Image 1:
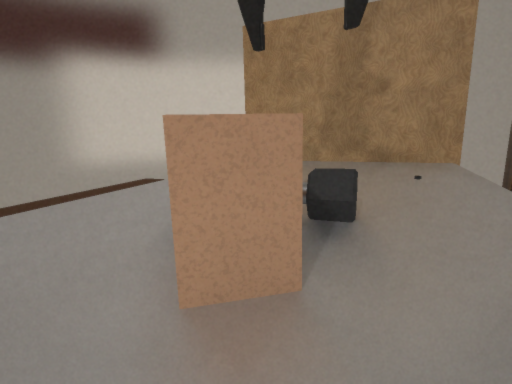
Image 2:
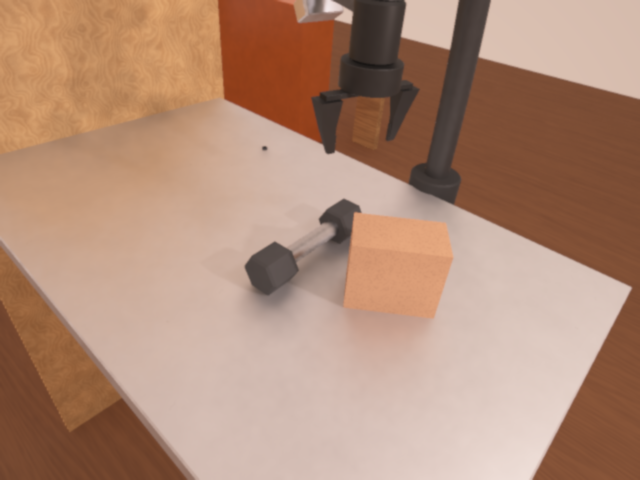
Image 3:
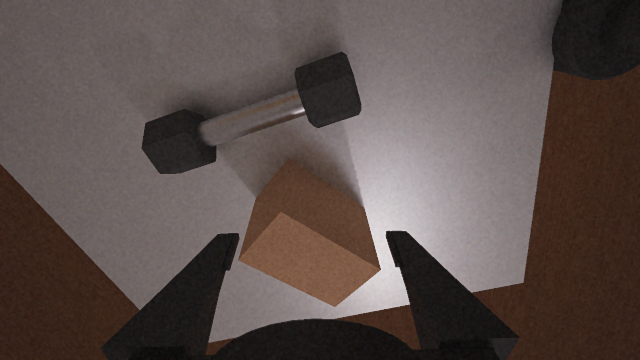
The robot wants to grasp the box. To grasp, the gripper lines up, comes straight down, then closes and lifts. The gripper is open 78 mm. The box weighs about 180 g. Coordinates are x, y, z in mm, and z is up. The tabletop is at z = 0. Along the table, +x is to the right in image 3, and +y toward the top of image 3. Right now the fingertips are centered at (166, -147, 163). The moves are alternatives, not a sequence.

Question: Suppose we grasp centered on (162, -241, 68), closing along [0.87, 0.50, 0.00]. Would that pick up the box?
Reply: Yes

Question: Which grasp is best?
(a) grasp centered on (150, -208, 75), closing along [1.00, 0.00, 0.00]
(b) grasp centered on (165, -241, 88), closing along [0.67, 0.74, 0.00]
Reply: (b)

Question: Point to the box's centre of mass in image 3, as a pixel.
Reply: (311, 229)

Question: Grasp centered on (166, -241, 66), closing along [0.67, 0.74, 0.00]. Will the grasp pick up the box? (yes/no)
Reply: yes

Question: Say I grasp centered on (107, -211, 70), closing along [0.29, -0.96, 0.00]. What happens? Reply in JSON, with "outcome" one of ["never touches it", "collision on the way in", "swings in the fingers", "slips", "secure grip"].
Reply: {"outcome": "collision on the way in"}

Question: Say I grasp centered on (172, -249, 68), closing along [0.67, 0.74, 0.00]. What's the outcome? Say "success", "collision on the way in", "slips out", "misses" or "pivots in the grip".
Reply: success

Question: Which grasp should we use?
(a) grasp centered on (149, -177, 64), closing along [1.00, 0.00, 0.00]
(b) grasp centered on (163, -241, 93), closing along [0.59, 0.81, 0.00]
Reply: (b)

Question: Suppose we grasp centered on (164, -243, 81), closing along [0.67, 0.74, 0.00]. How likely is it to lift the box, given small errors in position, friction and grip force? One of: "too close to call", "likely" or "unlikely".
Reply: likely

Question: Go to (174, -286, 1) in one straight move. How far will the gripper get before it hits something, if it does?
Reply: About 88 mm

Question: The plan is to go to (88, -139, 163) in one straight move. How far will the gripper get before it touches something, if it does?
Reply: All the way
